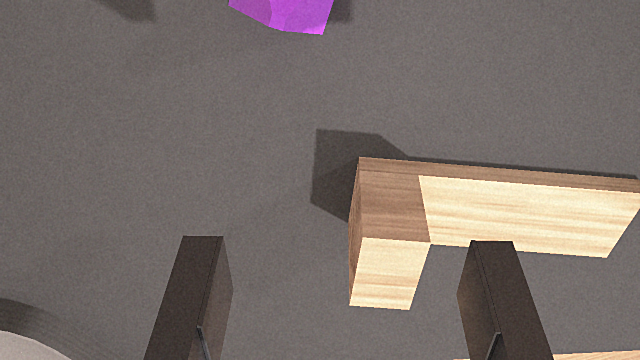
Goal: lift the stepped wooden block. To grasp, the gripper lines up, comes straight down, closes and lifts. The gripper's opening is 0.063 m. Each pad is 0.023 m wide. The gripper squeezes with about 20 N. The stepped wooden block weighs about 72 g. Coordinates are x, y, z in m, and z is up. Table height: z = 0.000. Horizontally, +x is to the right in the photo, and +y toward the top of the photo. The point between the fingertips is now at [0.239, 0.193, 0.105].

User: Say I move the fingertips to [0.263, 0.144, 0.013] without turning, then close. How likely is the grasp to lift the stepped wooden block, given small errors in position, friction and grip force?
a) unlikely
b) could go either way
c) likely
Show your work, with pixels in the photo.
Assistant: Open fingertips: [322, 182] and [457, 184]
Their height above the table: 0.013 m
Way in: clear.
The fingers overlap it by 0.040 m from their tips.
Width at the pads: 0.028 m
Once gripped, the pads press on it head-on.
Weight: about 72 g
Center of mass: [444, 222], 0.035 m horizontally from the middle of where it's gripped
The pads can hold that.
Answer: c

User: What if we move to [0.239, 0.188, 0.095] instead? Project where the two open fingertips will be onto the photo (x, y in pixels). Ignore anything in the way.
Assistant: [236, 248] and [453, 252]

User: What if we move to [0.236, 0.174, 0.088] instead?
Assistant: [233, 262] and [430, 265]
